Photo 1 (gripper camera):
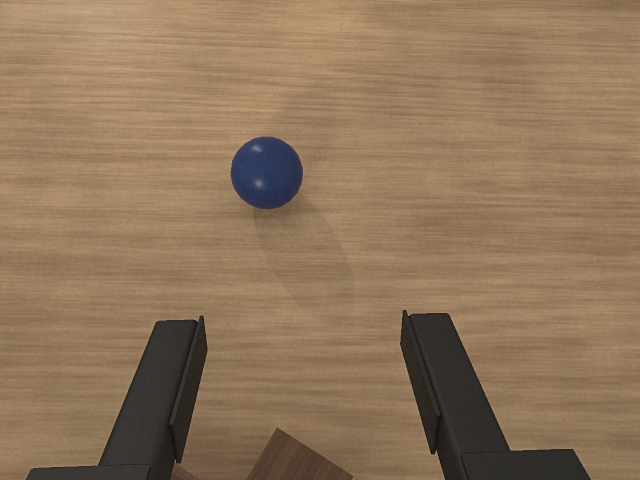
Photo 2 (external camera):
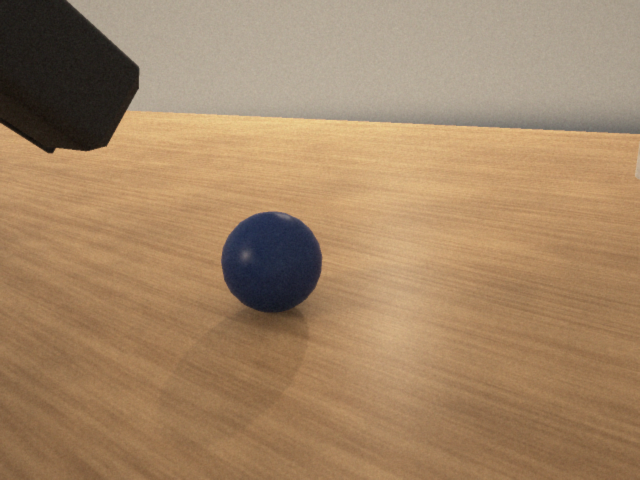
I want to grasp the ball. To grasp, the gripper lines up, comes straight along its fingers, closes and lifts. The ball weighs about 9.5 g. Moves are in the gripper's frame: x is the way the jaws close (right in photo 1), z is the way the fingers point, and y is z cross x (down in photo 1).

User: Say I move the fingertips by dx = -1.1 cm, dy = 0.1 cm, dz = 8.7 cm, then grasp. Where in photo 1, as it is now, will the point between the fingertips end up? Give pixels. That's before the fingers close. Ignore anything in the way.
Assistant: [275, 210]

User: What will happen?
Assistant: A finger catches its edge, and pushes it aside.
